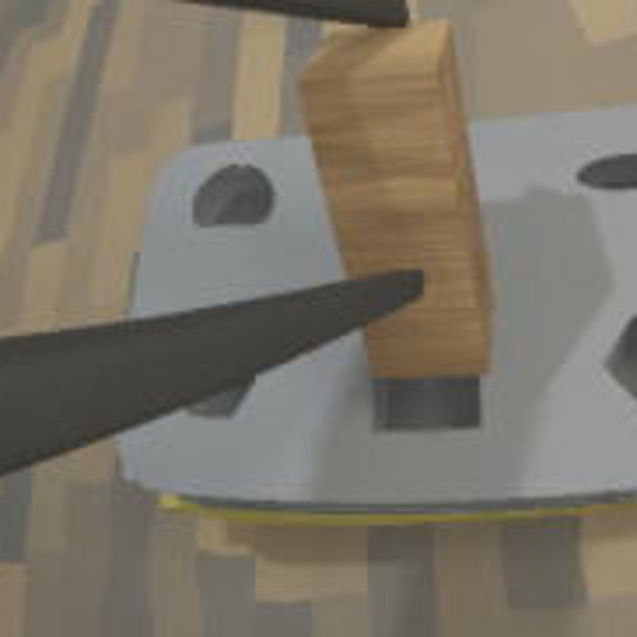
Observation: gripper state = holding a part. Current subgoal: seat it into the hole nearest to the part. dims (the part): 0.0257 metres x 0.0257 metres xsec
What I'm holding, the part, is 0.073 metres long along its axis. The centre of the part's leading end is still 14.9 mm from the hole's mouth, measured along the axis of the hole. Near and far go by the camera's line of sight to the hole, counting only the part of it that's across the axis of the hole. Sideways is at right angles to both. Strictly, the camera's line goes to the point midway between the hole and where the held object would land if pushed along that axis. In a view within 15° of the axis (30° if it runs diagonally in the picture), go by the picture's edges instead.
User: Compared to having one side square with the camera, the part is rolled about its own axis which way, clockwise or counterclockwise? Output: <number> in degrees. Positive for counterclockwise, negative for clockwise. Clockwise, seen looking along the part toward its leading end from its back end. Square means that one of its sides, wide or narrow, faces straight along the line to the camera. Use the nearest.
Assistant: -14
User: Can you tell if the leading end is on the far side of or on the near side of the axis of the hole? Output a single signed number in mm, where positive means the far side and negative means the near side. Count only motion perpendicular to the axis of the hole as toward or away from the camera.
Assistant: 1.7
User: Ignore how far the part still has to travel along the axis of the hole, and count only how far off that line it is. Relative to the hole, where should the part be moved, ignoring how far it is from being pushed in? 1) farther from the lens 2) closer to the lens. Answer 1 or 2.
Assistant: 2
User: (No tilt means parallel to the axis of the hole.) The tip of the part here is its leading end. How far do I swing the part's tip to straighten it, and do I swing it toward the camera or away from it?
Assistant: 27°, away from the camera
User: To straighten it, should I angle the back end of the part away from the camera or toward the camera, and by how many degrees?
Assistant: Toward the camera, 27 degrees
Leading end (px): [437, 338]
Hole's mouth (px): [424, 377]
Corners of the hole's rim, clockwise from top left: [373, 330], [476, 324], [479, 426], [371, 430]
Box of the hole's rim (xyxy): [371, 324, 479, 430]
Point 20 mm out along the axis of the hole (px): [408, 356]
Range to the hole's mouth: 21.2 cm
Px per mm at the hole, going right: 4.0
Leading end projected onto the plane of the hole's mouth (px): [447, 355]
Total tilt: 31 degrees
